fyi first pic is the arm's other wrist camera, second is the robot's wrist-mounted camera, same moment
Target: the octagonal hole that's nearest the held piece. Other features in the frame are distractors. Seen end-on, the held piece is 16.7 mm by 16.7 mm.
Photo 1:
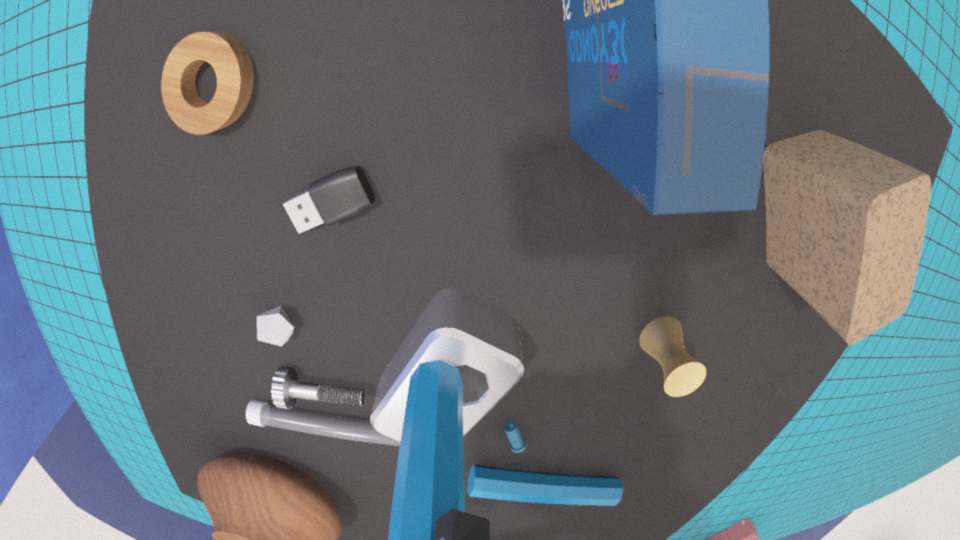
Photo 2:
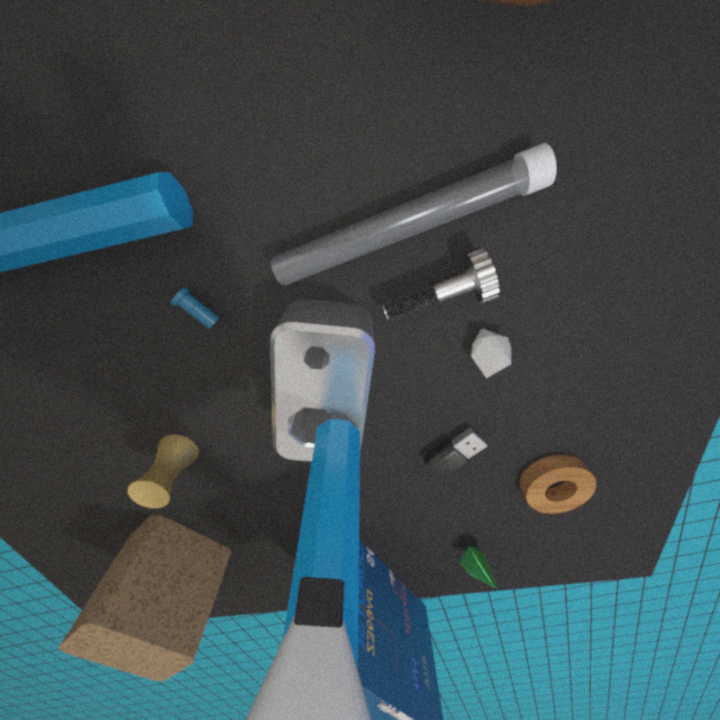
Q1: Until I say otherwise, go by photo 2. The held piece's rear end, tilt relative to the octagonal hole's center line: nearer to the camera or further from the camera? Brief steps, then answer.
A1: Tip at [337, 435]
50 mm back along its center line: [326, 571]
If it were straight, that would be at [326, 564]
The difference has a component of 7.5 px further from the camera
At about 2.19 px/mm, that's 7.5 / 2.19 = 3.4 mm
Its rear end leans asin(3.4 / 50) = 4° that way, so its tip points nearer to the camera
Final answer: Further
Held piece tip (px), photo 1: [436, 380]
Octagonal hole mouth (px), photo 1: [461, 386]
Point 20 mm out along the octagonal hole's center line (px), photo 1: [459, 430]
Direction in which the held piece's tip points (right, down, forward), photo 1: [-0.04, -0.43, 0.90]
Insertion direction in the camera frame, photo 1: [0.00, -0.48, 0.88]
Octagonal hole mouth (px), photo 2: [313, 428]
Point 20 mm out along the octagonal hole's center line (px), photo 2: [306, 466]
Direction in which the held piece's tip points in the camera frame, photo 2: [0.01, -0.54, 0.84]
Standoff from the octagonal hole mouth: 2.7 mm
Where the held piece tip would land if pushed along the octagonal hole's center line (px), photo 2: [338, 430]
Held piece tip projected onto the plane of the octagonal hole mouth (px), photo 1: [437, 374]
